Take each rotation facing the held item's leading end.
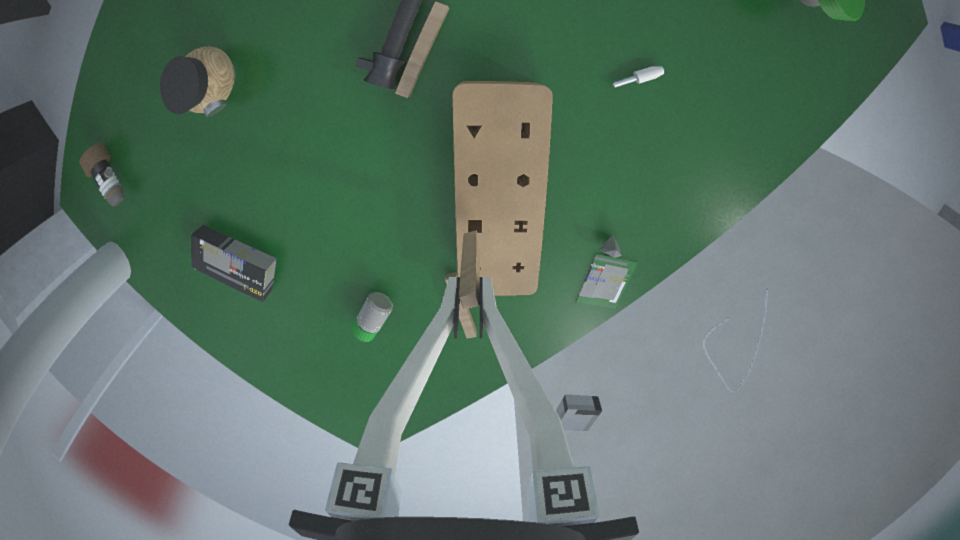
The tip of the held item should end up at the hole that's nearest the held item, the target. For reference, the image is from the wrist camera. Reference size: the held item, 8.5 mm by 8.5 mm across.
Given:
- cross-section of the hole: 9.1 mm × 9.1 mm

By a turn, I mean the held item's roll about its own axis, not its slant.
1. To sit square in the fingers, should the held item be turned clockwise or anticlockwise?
anticlockwise
